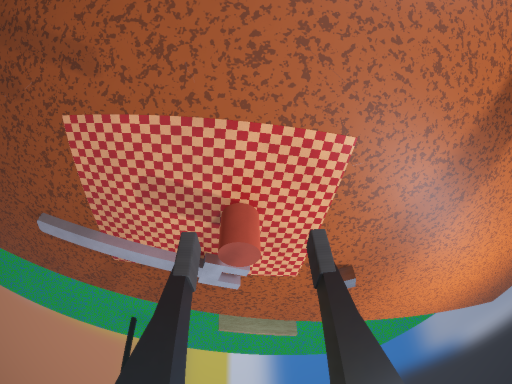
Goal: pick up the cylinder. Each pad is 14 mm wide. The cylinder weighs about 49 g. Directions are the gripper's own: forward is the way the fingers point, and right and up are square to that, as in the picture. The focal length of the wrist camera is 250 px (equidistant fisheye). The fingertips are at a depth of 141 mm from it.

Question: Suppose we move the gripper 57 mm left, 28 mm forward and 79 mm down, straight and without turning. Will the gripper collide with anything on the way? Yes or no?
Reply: No
